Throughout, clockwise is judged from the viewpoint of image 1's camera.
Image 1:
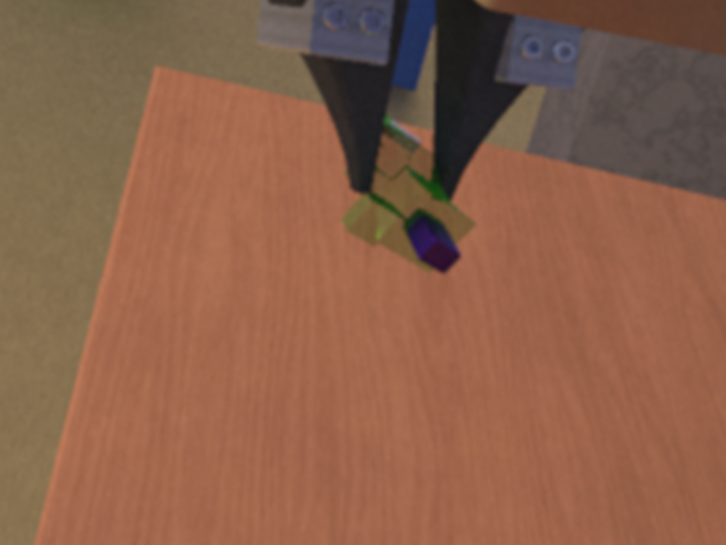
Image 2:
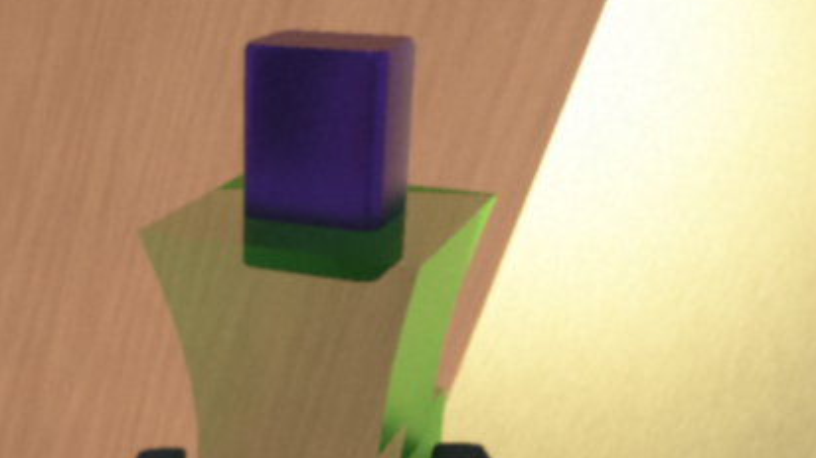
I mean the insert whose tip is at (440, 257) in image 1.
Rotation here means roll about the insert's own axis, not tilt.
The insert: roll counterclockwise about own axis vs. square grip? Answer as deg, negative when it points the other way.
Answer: -27
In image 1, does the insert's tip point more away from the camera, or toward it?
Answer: toward
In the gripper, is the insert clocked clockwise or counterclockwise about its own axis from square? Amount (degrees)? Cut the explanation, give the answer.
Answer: 27 degrees clockwise
